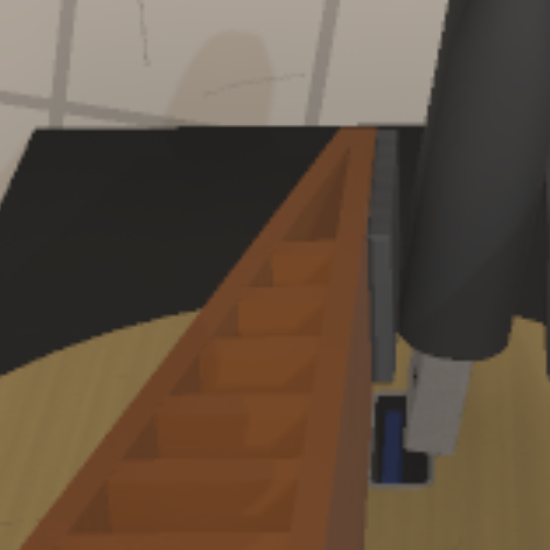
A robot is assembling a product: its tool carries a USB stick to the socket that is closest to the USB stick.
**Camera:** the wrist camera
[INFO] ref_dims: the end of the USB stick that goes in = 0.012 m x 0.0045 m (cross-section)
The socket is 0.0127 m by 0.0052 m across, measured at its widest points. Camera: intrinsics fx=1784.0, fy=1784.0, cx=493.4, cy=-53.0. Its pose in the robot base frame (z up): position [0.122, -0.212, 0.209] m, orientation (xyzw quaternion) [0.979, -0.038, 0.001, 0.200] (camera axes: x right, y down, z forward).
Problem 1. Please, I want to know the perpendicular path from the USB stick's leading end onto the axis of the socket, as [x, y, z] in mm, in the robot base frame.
[-2.6, 0.2, 2.9]
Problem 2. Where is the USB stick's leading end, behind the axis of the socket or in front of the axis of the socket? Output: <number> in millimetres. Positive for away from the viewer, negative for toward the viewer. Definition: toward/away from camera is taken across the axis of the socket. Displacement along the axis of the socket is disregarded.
3
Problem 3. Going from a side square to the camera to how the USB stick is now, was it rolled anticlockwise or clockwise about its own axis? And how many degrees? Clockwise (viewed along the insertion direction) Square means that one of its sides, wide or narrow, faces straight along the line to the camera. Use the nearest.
anticlockwise, 6 degrees
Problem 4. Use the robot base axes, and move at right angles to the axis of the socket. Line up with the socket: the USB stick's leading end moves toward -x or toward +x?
-x
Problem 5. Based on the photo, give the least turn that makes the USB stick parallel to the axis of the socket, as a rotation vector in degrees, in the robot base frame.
[0, 0, 10]
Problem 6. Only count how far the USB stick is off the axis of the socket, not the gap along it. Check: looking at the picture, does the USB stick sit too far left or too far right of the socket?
Too far right
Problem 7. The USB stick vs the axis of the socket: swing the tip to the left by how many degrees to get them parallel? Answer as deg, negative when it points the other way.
-10
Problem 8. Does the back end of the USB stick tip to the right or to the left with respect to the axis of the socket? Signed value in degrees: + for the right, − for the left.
10
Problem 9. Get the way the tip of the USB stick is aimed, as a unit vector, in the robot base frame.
[-0.25, -0.97, 0.00]
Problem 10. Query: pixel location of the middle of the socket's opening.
(401, 437)
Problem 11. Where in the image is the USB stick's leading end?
(429, 412)
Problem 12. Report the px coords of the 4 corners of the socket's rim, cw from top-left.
(376, 395), (430, 394), (428, 483), (369, 484)
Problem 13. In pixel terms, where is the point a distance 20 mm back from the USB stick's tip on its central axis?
(466, 231)
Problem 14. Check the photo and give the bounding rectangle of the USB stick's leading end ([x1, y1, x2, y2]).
[404, 370, 453, 458]
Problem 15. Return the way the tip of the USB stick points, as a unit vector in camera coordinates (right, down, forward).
[-0.18, 0.91, 0.39]
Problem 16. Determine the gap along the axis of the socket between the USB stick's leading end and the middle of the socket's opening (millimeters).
1 mm
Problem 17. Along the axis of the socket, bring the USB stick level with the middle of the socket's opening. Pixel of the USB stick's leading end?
(429, 417)
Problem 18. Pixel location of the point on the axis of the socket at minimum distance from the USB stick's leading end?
(401, 433)
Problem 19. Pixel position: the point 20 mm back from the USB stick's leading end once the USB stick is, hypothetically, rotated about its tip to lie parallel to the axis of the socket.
(426, 228)
